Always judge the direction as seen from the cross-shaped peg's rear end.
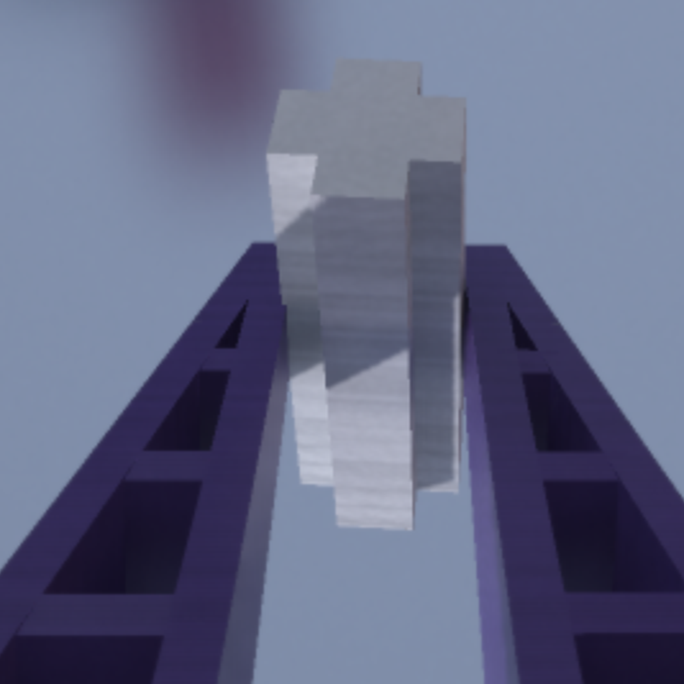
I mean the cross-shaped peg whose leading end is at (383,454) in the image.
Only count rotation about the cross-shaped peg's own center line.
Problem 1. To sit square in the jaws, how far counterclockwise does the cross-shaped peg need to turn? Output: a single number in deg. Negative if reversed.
5

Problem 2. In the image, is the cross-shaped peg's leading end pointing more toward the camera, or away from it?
Away
